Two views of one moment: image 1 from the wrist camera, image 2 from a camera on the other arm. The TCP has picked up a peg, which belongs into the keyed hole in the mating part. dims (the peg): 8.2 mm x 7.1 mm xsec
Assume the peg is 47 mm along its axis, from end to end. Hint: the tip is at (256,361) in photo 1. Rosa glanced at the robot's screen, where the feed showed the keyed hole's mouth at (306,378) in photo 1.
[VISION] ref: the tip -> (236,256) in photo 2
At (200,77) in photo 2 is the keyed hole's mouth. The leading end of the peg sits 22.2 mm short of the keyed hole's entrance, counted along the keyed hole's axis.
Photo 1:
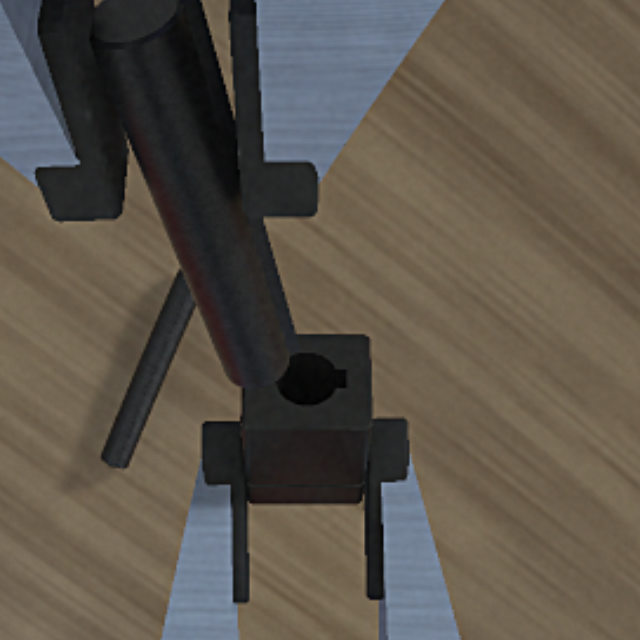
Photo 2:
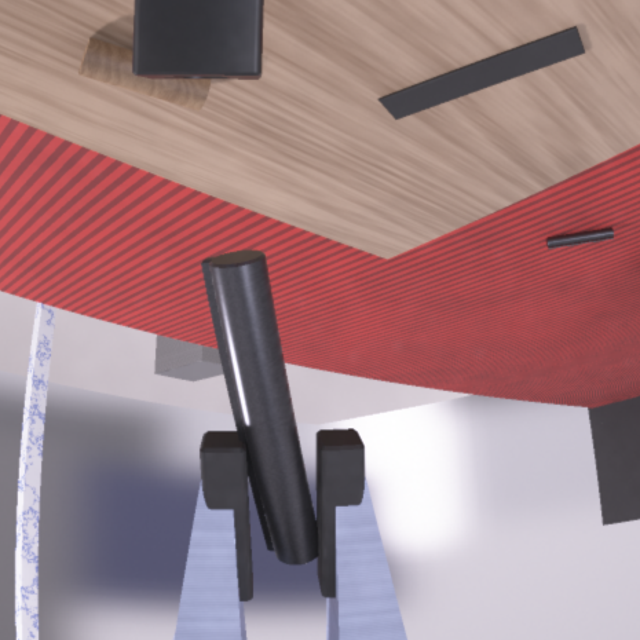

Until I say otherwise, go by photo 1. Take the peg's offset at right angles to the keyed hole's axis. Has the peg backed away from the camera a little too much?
No
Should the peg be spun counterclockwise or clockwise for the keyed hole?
Clockwise
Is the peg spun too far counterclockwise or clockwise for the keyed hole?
Counterclockwise
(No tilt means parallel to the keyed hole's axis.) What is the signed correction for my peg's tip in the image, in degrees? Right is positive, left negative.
-9°
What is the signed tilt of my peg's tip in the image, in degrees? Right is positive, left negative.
9°
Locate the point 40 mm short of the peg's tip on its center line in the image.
(158,86)
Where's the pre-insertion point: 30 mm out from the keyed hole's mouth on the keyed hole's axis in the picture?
(311,231)
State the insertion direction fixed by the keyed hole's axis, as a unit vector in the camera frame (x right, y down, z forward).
[-0.08, 0.37, 0.93]
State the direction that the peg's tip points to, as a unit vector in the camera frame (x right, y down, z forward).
[0.08, 0.36, 0.93]
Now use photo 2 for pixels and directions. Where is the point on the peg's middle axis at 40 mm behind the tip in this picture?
(290,515)
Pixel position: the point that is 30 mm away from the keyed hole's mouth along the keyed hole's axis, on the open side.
(202,289)
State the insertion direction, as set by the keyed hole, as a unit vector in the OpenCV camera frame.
[0.02, -0.99, -0.12]
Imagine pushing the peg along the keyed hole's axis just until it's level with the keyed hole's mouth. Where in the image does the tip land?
(237,73)
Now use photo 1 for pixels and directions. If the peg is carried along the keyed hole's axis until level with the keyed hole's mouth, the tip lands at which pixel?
(262,457)
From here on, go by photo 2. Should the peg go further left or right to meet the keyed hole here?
left
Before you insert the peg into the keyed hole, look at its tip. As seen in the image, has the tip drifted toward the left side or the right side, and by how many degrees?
The left side, 9 degrees
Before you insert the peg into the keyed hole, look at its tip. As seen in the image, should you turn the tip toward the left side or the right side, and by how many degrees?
The right side, 9 degrees
